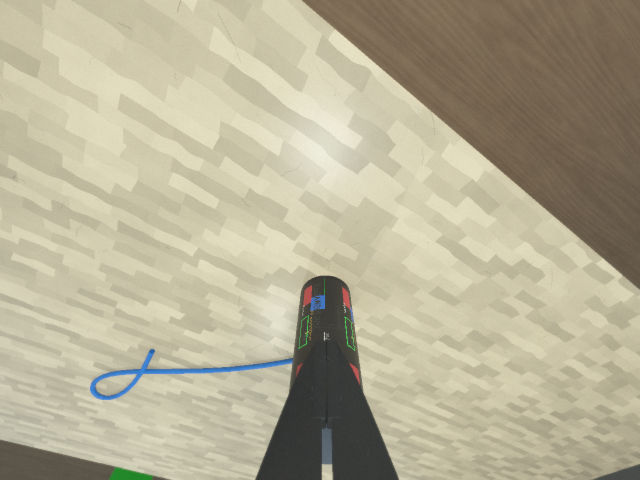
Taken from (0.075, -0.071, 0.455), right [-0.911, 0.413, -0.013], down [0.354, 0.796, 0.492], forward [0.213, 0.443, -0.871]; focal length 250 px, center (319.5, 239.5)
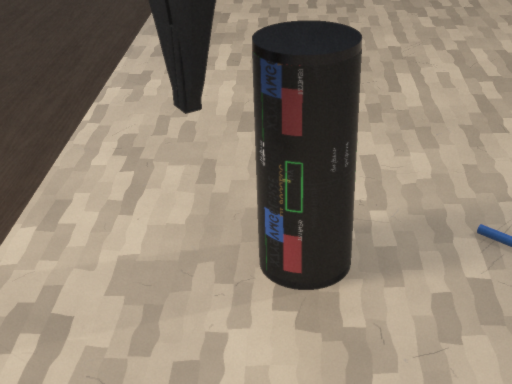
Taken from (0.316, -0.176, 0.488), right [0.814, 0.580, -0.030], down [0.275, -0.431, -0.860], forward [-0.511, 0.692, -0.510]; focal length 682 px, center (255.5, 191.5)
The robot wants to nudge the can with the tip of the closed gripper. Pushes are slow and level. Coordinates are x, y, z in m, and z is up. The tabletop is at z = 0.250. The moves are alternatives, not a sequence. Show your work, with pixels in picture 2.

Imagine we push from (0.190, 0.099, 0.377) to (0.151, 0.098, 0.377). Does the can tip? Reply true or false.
Center of mass: (305, 159)
Path: (387, 64) to (312, 51)
The push is 0.127 m up, and the edge of the base is 0.026 m past the center of mass.
Tipping takes table friction over about 0.2, and most tables have more.
Answer: true

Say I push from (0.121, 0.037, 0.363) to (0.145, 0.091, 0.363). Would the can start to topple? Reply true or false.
Center of mass: (305, 159)
Path: (187, 107) to (295, 79)
The push is 0.113 m up, and the edge of the base is 0.026 m past the center of mass.
Tipping takes table friction over about 0.2, and most tables have more.
Answer: true
